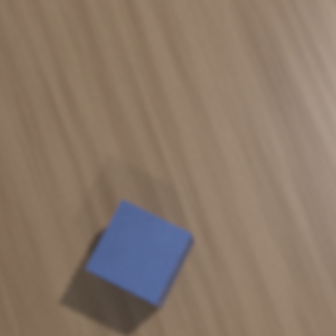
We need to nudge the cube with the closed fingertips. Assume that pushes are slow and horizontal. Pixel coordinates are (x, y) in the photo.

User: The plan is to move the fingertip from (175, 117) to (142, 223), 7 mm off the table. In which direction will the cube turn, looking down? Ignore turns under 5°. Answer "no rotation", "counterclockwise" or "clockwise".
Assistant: counterclockwise
